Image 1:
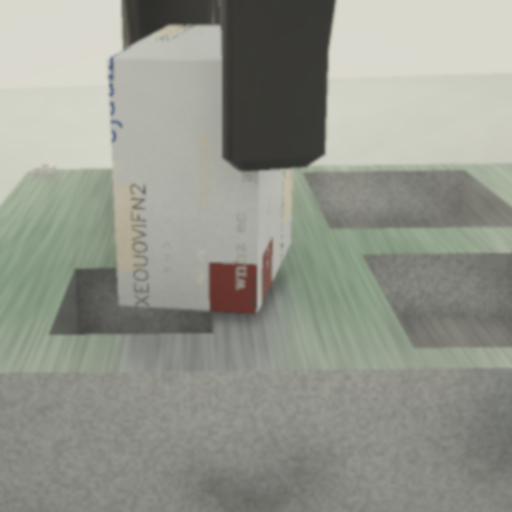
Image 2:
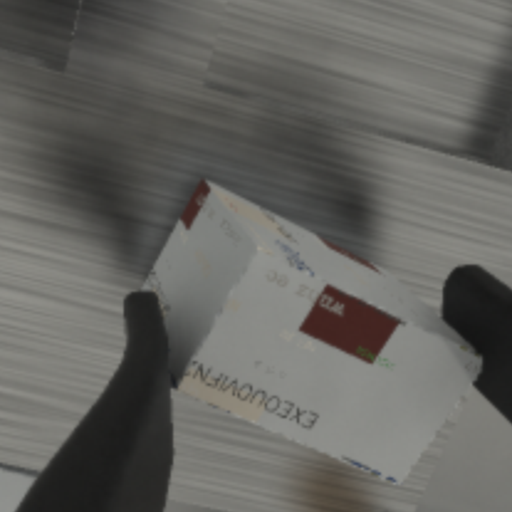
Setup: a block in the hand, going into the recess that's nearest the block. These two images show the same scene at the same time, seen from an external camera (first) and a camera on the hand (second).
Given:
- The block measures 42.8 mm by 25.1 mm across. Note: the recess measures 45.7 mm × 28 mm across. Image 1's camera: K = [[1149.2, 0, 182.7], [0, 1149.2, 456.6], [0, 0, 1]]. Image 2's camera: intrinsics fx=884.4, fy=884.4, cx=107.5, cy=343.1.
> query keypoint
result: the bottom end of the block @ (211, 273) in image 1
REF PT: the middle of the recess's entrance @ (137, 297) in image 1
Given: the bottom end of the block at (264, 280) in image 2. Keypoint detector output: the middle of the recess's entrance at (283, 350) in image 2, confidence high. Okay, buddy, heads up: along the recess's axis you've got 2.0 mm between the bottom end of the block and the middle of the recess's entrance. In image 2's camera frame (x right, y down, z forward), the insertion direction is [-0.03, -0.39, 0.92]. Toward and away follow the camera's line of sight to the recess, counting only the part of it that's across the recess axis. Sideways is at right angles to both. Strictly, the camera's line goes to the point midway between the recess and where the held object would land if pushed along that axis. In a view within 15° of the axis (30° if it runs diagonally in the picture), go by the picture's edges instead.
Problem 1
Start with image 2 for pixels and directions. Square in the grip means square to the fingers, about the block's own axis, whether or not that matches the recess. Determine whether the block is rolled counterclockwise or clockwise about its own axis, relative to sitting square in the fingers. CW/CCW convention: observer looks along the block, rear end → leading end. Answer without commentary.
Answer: Clockwise
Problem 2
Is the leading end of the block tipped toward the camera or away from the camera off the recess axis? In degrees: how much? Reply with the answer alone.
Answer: Toward, 3°
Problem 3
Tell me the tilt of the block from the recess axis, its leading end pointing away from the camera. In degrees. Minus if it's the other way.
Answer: -3
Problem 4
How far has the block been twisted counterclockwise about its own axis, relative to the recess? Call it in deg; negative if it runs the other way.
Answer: -12
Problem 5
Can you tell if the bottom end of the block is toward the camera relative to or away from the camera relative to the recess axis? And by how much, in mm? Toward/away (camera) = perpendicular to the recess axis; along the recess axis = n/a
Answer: Toward, 16.4 mm
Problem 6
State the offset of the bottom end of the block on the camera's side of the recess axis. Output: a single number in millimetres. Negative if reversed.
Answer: 16.4
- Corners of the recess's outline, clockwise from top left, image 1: (74, 268), (211, 266), (213, 333), (48, 335)
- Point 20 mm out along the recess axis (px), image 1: (134, 189)
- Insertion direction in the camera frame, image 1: [0.02, 0.92, 0.40]
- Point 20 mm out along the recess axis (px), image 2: (306, 392)
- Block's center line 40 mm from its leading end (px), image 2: (328, 367)
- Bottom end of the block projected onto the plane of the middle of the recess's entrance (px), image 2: (262, 277)
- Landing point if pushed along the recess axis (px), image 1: (211, 283)
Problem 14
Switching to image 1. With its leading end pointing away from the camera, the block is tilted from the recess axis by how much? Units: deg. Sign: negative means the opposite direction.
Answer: 4
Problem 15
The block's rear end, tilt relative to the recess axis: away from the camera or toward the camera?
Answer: Toward
